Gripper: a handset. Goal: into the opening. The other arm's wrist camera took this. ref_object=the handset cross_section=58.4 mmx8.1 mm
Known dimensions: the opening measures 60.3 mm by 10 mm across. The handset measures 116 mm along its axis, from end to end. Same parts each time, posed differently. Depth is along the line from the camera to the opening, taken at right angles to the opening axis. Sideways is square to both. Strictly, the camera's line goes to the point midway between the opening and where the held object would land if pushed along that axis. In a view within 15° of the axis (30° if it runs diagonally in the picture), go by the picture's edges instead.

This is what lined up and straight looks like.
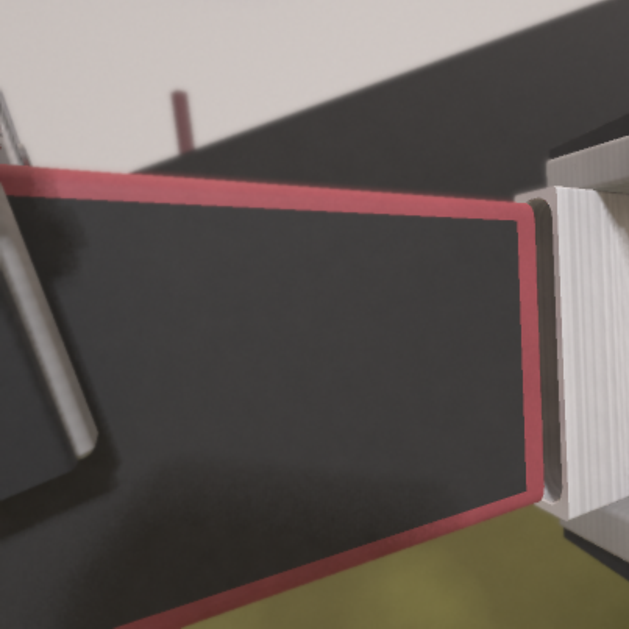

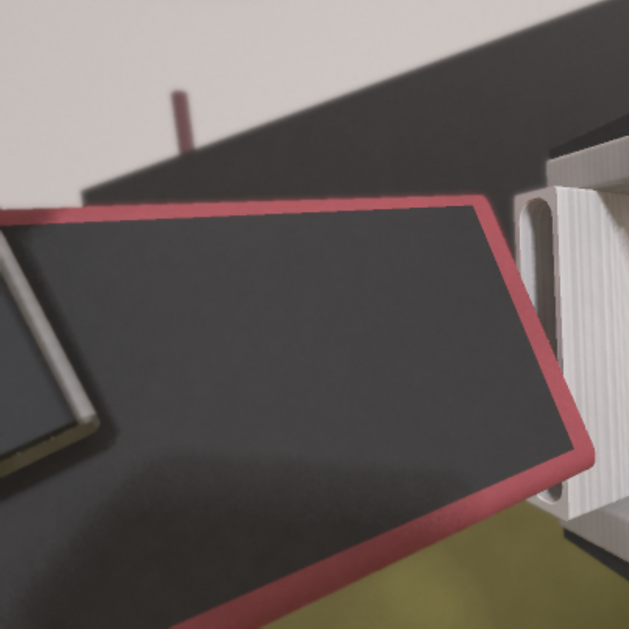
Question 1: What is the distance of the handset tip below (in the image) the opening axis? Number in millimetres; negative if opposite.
-6
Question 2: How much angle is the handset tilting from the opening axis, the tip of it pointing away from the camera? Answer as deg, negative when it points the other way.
0
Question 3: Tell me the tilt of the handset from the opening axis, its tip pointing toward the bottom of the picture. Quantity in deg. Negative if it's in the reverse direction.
-6
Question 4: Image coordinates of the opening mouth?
x=539, y=348

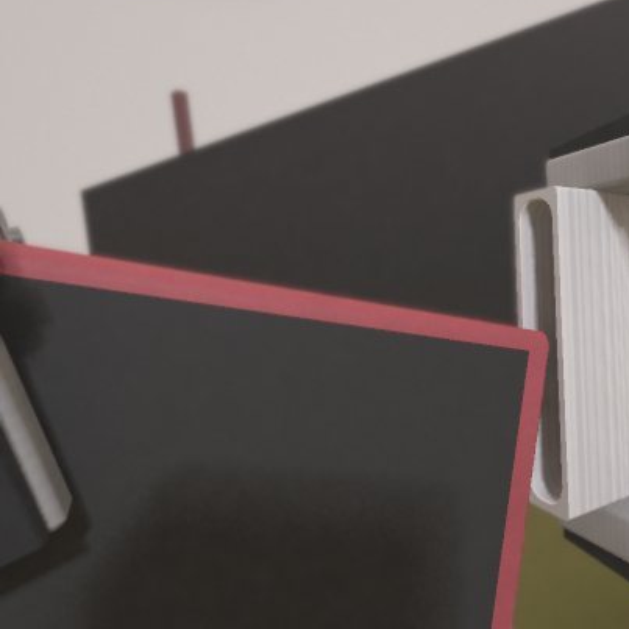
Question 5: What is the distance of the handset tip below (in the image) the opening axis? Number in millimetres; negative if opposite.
24
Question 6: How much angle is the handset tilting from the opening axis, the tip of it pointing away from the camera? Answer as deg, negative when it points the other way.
-1
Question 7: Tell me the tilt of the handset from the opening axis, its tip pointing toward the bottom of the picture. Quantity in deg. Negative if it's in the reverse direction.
13
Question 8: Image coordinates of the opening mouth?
x=539, y=348

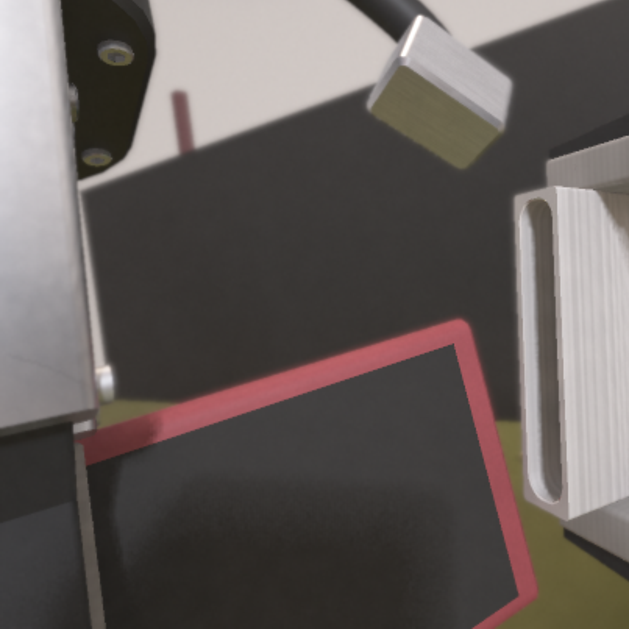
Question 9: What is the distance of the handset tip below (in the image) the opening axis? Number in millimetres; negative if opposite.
19
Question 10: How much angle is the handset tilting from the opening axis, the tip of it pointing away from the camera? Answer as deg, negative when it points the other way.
-6
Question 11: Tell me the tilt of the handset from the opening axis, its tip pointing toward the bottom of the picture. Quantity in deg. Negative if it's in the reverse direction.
-10
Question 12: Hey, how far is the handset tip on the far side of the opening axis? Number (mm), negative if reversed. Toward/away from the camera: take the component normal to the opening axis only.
14
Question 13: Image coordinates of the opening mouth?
x=539, y=348

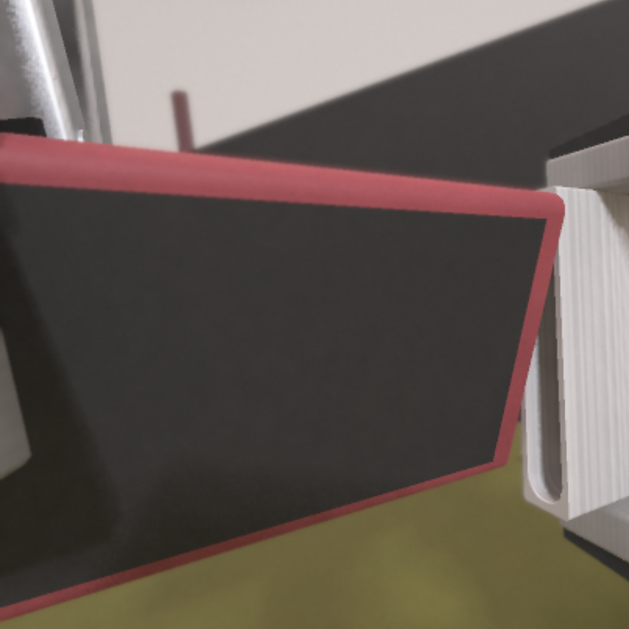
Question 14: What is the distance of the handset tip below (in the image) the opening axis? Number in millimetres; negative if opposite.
-3
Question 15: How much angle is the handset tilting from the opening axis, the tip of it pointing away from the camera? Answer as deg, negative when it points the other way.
2
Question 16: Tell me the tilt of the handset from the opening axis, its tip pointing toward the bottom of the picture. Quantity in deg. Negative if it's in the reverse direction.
0
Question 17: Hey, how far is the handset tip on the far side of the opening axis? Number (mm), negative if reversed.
1
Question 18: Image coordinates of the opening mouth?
x=539, y=348

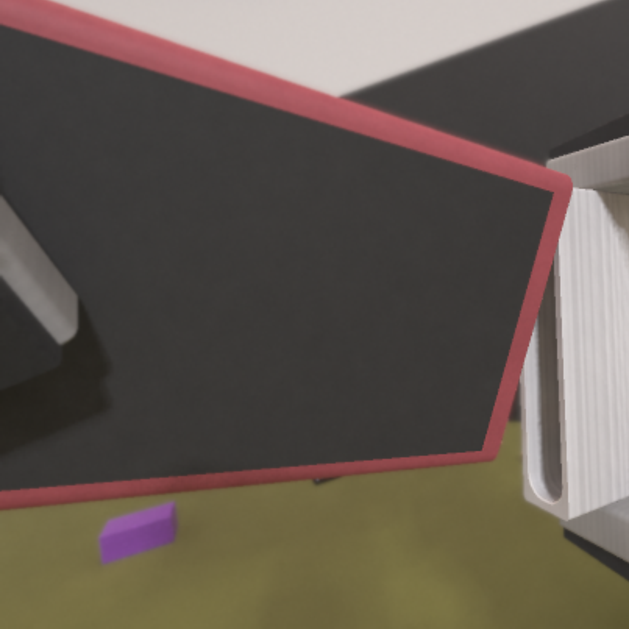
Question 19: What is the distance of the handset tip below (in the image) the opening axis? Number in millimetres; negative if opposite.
-6
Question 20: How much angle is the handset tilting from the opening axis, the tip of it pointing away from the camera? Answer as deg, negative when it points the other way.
3
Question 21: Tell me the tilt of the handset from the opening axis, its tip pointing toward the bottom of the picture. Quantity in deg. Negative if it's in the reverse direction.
8
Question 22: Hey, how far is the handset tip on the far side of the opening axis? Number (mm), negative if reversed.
-2
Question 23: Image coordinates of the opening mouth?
x=539, y=348

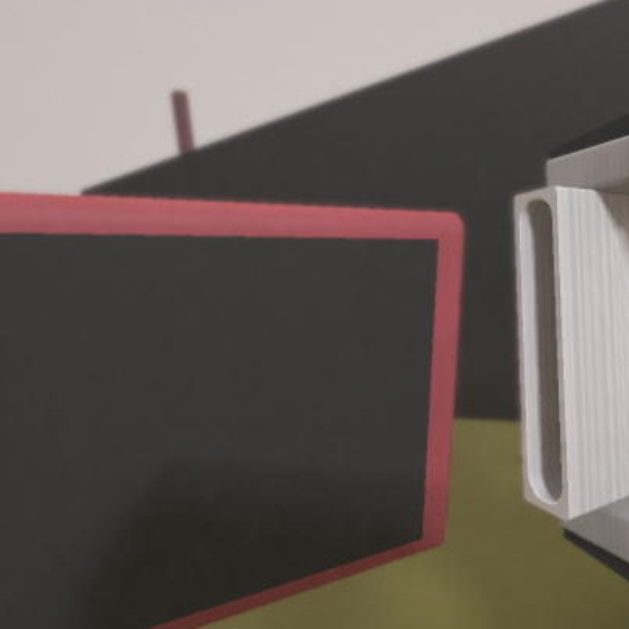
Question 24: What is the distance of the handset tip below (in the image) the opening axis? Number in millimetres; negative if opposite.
4
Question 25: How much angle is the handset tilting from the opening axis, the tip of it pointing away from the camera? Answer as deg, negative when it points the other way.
-2
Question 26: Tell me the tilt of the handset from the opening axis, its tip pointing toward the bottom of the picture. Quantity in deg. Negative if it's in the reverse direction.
0
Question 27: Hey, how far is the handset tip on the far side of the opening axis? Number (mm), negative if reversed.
-1
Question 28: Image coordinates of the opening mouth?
x=539, y=348

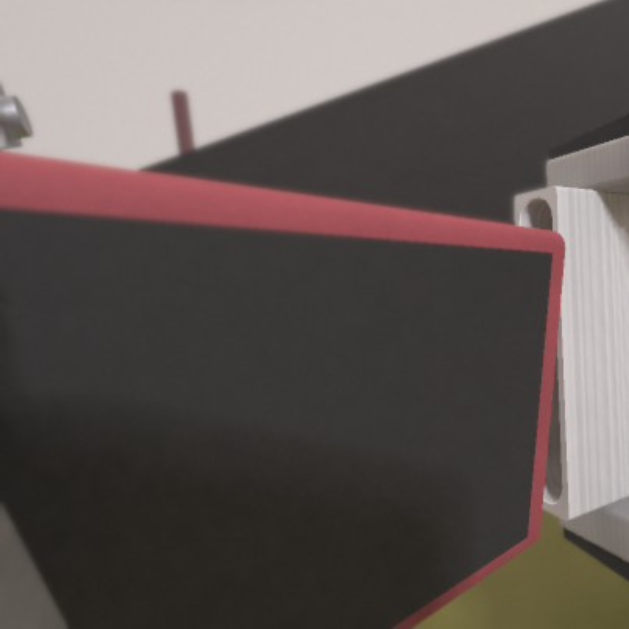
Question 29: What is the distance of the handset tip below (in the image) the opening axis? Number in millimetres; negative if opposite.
7
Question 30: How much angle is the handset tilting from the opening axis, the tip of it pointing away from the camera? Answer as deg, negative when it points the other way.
17
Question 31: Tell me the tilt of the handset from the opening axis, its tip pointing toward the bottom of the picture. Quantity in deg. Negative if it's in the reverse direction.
-2
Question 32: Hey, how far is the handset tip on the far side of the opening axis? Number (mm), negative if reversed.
-4
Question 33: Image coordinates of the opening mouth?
x=539, y=348
